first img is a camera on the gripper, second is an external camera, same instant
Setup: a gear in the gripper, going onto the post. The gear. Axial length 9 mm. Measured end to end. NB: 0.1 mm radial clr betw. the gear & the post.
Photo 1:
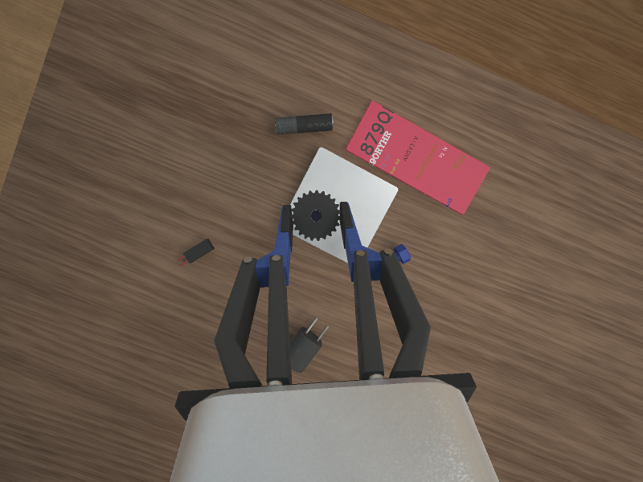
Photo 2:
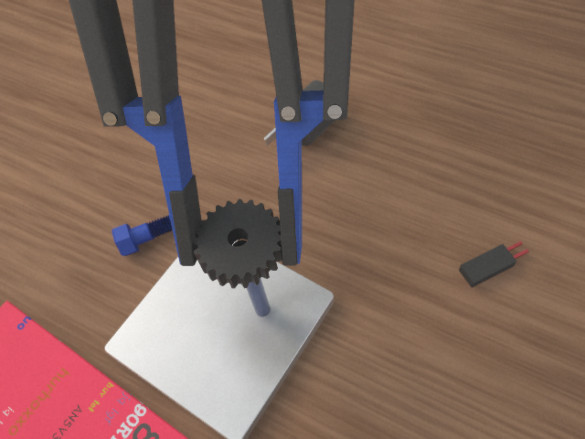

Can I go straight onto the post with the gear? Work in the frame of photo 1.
Yes. It's lined up and straight, so push it straight on.
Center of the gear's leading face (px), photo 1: (316, 215)
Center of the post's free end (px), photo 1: (316, 215)
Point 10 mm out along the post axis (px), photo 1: (316, 215)
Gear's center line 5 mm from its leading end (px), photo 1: (315, 215)
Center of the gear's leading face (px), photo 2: (241, 248)
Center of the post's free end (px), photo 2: (241, 248)
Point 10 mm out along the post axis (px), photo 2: (236, 235)
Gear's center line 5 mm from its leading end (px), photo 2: (239, 241)
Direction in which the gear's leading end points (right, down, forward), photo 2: [0.08, 0.51, 0.86]
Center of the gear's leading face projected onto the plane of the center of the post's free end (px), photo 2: (241, 248)
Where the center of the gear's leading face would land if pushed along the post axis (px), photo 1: (316, 215)
